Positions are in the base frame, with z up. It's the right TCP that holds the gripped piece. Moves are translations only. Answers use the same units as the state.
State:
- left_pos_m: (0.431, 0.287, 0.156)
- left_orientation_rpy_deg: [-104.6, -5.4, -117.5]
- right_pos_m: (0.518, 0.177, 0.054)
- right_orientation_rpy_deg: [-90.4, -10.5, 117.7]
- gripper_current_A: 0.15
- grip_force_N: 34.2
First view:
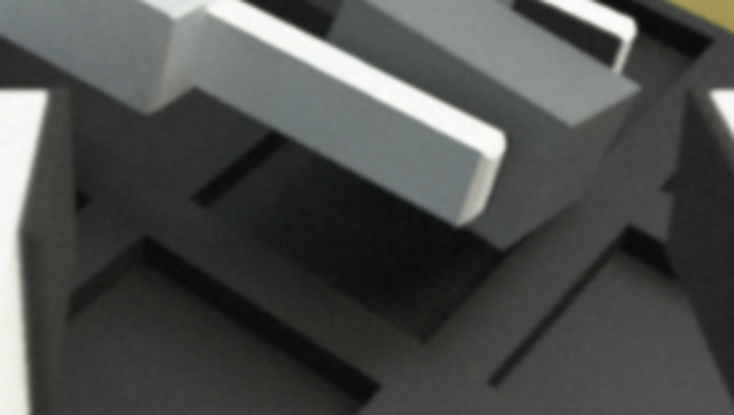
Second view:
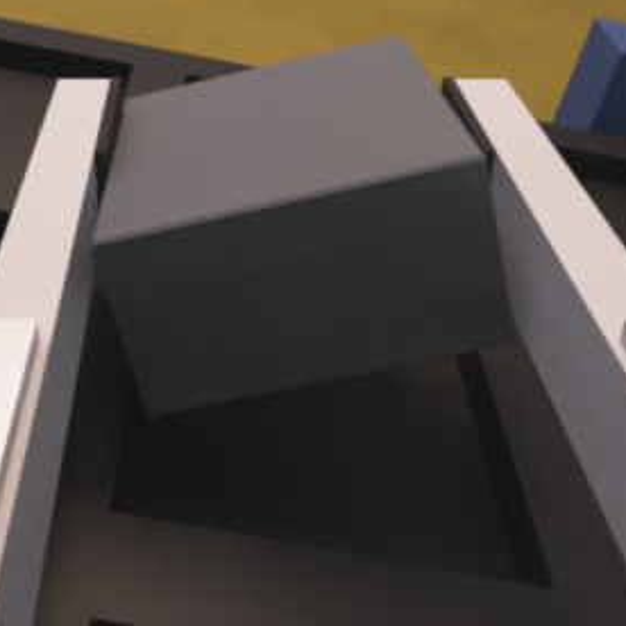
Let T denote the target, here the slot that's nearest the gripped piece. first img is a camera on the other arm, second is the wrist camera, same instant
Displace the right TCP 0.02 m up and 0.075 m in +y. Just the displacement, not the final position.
(0.000, 0.075, 0.020)
